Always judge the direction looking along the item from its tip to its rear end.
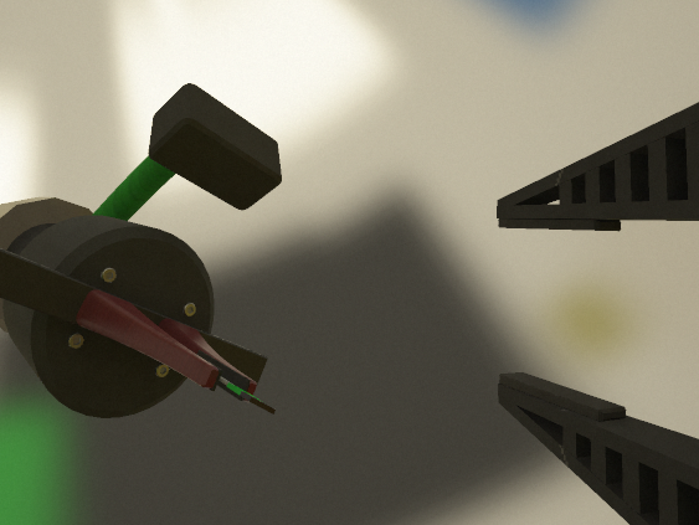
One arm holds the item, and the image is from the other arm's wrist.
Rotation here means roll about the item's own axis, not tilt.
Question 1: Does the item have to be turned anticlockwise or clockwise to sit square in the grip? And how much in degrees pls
6.7 deg anticlockwise
